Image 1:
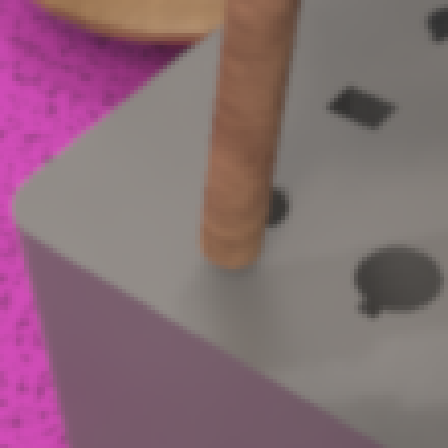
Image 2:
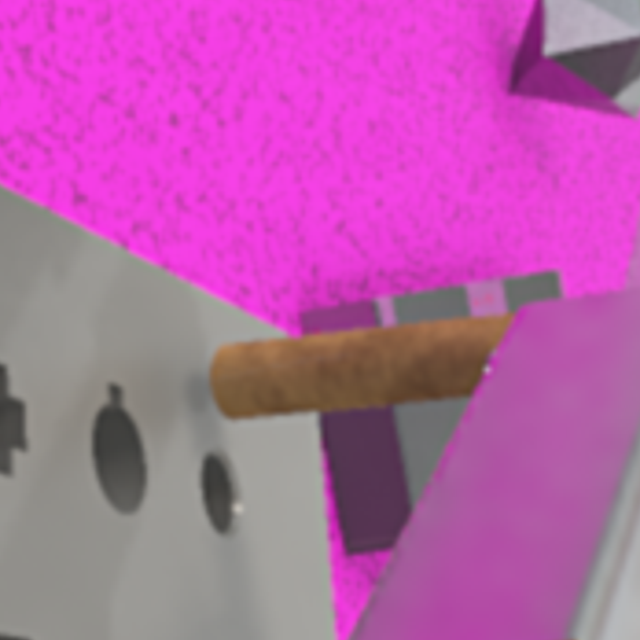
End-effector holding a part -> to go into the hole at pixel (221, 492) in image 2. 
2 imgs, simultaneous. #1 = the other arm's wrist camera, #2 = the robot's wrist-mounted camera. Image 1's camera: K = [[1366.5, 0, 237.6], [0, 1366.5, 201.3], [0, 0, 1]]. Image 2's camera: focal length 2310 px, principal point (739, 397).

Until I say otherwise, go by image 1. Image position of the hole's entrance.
(256, 204)
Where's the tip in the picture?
(230, 244)
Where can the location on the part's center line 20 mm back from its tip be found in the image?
(249, 105)
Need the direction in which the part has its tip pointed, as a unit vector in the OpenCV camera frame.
[-0.10, 0.71, 0.70]
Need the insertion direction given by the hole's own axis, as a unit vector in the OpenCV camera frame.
[0.05, 0.72, 0.70]
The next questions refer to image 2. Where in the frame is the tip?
(230, 382)
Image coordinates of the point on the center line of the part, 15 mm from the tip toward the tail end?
(377, 366)
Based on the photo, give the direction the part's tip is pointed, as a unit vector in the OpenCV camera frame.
[-0.94, 0.09, 0.32]
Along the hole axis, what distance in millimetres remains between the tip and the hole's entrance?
3.3 mm
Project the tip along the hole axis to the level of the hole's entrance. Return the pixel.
(196, 388)
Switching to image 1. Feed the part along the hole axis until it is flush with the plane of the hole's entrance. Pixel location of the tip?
(231, 265)
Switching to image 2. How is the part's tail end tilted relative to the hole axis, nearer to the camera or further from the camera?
nearer
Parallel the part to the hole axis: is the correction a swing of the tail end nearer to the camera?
no
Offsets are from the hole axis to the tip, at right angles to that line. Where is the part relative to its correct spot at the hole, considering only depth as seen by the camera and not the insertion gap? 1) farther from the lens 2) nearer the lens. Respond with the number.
2
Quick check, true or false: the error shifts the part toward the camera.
True
